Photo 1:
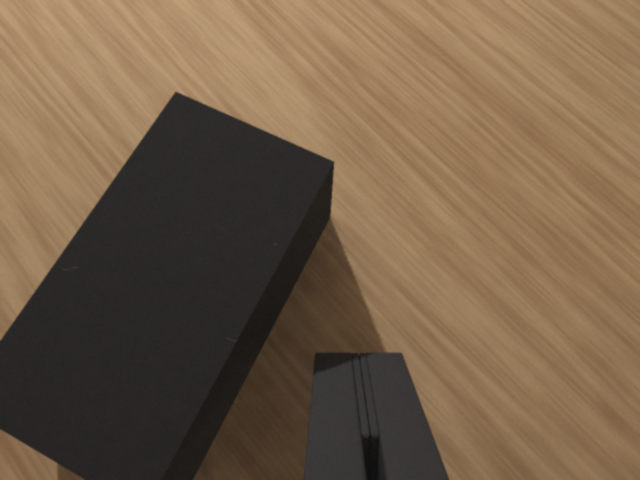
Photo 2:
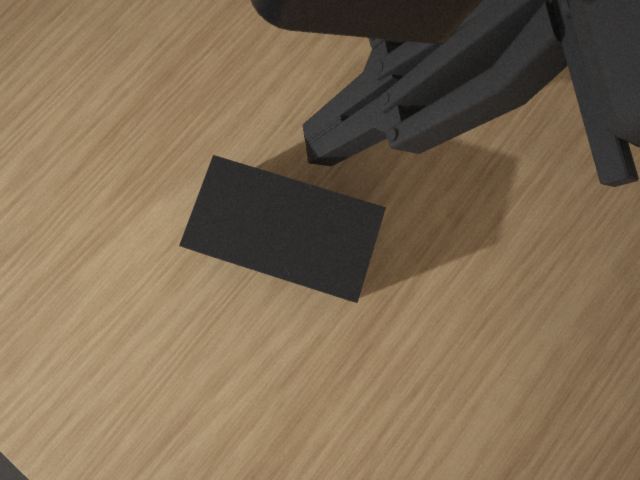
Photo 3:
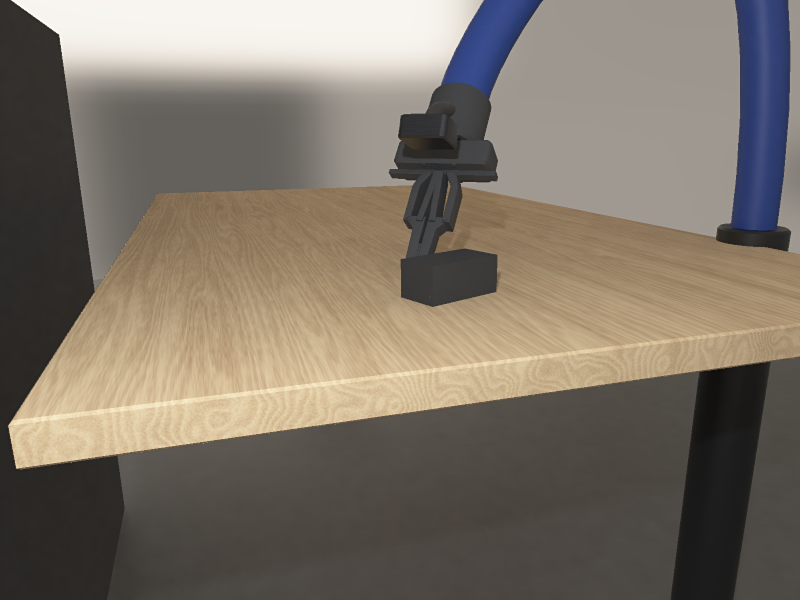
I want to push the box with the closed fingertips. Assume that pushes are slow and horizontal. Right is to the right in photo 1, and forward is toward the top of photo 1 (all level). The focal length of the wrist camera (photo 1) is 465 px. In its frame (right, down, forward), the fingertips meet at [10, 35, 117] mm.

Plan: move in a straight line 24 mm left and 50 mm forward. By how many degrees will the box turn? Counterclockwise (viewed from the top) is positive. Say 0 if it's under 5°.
20
